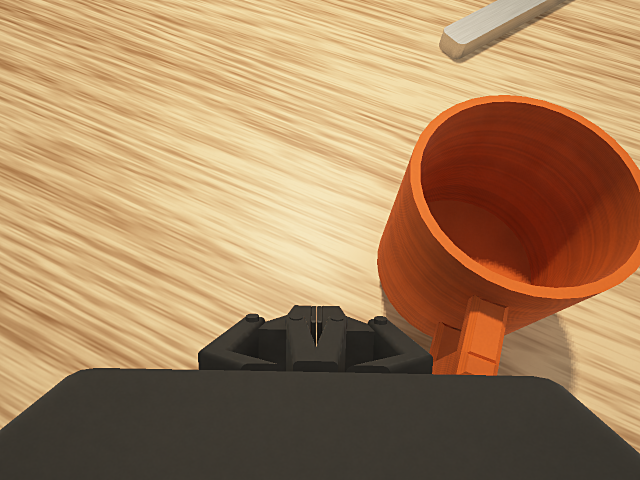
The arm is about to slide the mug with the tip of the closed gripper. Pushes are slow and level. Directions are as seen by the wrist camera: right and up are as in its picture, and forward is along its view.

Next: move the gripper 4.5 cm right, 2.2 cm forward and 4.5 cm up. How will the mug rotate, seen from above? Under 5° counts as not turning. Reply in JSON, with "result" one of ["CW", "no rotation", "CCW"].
{"result": "CW"}
